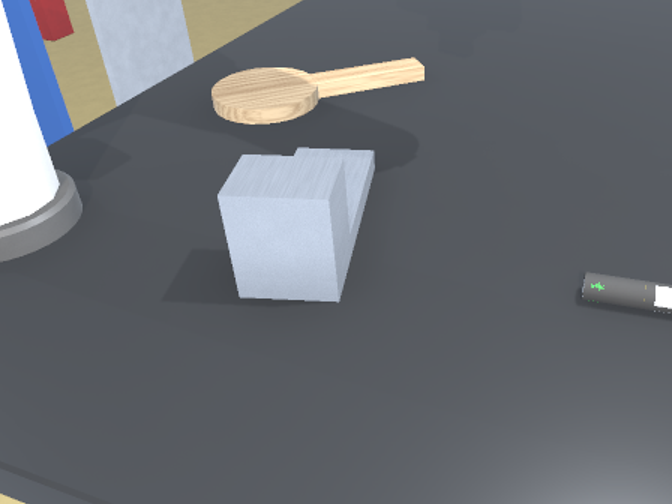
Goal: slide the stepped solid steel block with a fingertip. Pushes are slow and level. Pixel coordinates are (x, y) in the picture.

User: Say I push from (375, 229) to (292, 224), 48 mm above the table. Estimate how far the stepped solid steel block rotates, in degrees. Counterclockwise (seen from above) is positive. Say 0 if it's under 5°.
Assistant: -23
